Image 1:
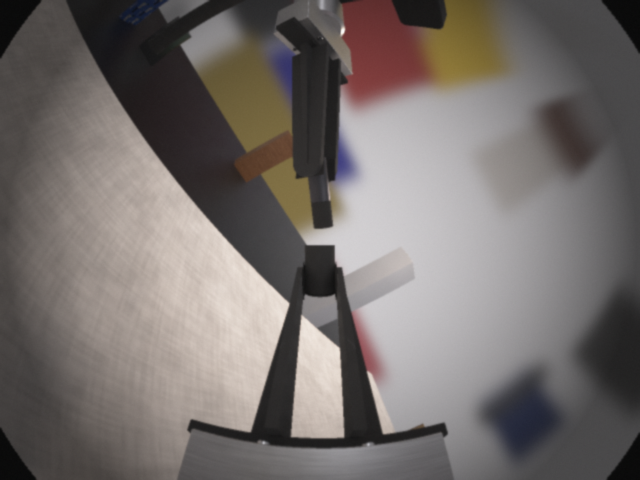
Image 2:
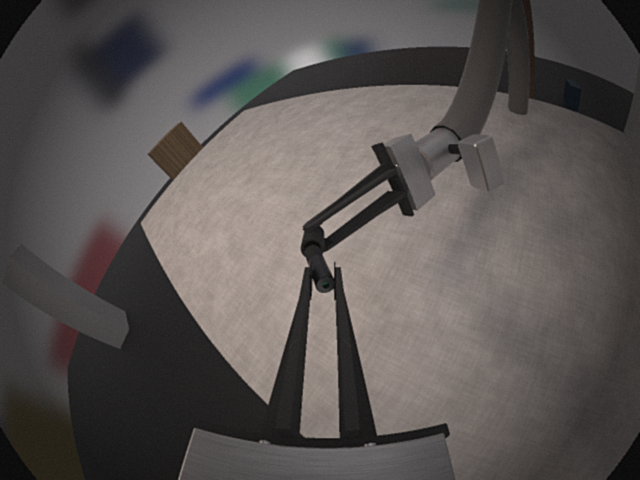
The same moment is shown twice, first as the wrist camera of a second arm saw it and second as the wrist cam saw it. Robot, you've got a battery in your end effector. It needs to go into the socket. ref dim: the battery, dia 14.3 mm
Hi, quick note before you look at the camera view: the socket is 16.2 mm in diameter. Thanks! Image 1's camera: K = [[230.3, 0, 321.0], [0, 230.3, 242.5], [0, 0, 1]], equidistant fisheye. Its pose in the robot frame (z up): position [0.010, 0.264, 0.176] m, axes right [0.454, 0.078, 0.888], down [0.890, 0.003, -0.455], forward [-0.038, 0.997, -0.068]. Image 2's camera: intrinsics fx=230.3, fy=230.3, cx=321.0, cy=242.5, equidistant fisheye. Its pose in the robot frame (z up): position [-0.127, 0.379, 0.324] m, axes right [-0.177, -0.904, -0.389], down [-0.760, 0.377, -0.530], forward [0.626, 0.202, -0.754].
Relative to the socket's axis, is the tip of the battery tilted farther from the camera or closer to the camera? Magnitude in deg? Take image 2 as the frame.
2.2° farther
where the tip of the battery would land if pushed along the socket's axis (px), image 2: [313, 245]
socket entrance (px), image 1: [319, 245]
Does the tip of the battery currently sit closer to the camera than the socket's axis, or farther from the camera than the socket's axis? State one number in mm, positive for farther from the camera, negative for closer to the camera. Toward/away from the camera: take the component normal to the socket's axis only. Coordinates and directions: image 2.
-3.6
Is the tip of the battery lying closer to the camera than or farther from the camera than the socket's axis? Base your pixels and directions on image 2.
closer
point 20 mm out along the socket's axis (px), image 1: [319, 217]
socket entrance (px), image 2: [312, 249]
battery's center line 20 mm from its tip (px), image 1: [320, 199]
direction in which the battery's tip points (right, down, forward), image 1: [0.11, 0.97, 0.21]
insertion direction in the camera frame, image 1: [0.00, 1.00, 0.00]
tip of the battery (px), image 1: [323, 227]
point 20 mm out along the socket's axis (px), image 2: [311, 260]
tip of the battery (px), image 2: [312, 252]
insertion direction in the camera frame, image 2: [0.02, -0.44, 0.90]
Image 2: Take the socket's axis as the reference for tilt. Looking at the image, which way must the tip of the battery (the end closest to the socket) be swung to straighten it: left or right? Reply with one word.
right
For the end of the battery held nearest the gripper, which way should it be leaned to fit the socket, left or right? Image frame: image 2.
left
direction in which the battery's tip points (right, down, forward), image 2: [-0.22, -0.42, 0.88]
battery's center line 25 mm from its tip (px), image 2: [318, 266]
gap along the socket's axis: 12.7 mm
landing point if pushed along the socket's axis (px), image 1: [323, 245]
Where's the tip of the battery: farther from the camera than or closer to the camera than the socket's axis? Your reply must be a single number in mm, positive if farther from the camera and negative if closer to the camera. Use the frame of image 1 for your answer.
-2.5
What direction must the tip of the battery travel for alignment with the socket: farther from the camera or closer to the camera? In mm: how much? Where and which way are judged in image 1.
2.5 mm farther
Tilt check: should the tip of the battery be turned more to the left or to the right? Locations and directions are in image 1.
left
